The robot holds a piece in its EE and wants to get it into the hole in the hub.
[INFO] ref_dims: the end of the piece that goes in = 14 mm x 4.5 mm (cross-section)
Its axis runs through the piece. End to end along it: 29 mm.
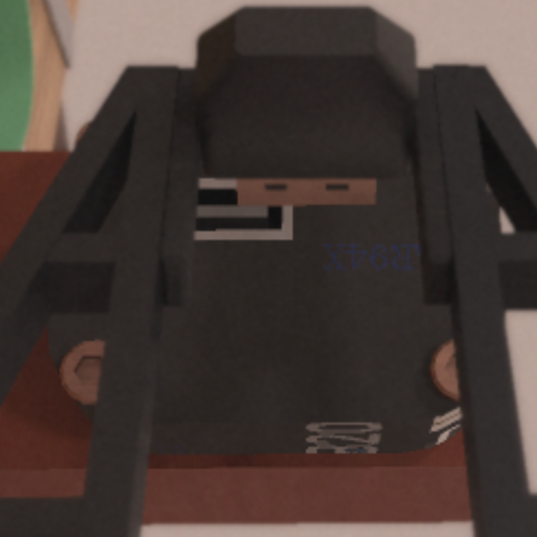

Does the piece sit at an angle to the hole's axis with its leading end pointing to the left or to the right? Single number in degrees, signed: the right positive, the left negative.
-1
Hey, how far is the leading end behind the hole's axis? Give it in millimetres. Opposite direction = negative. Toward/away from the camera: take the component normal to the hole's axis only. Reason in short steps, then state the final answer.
Leading end at (306, 186), hole at (219, 209)
Gap along the axis ≈ 20.7 mm
Pushed straight in, it lands at (306, 247)
Its miss has a component of 46.1 px toward the viewer
Scale that way ≈ 8.19 px/mm
Offset = 46.1 / 8.19 = 5.6 mm
Final answer: -5.6
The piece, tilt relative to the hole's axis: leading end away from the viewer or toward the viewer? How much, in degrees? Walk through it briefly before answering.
Leading end at (306, 186)
20 mm back along its center line: (306, 85)
If it were straight, that would be at (306, 113)
The difference has a component of 28.7 px away from the viewer
At about 10.0 px/mm, that's 28.7 / 10.0 = 2.9 mm
Its tail end leans asin(2.9 / 20) = 8° that way, so its leading end points toward the viewer
Final answer: toward, 8 deg
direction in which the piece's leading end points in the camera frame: [-0.02, 0.52, 0.85]
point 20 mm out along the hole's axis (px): (209, 147)
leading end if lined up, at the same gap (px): (208, 144)
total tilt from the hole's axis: 8 deg
